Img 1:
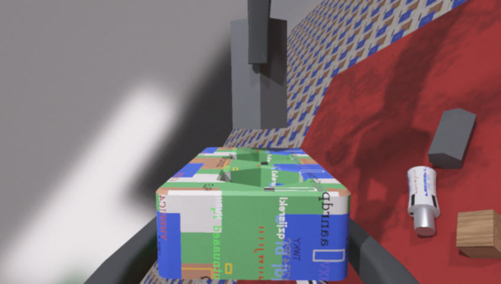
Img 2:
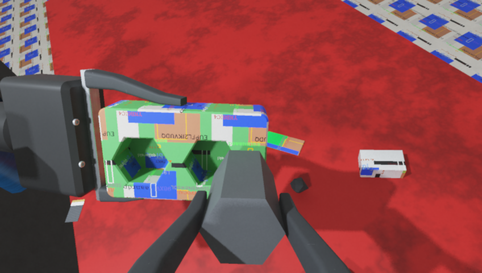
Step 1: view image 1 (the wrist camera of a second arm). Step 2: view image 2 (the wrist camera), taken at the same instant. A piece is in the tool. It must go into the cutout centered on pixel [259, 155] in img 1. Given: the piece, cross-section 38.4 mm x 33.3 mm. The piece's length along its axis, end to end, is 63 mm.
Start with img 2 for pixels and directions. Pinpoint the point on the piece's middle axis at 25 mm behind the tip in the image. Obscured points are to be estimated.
(243, 192)
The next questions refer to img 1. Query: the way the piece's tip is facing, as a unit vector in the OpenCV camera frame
[0.01, 0.99, 0.11]
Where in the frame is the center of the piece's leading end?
(259, 127)
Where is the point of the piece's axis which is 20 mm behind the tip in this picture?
(259, 95)
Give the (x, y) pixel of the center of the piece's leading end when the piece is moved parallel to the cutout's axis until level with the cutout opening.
(259, 150)
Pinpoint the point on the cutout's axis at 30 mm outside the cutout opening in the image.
(260, 103)
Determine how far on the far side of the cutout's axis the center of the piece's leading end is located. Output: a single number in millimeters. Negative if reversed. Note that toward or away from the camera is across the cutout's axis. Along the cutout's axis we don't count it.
22.5
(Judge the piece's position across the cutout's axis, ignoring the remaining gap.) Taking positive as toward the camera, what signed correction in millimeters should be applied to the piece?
+22.5 mm
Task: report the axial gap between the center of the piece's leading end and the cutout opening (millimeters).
14.9
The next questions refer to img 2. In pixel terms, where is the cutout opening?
(211, 164)
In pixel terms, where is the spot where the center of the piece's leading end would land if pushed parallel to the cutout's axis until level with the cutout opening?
(243, 165)
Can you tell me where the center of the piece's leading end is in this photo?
(243, 174)
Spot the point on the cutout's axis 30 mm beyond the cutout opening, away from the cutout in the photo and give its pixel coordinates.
(205, 183)
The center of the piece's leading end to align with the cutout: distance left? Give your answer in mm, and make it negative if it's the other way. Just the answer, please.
22.4
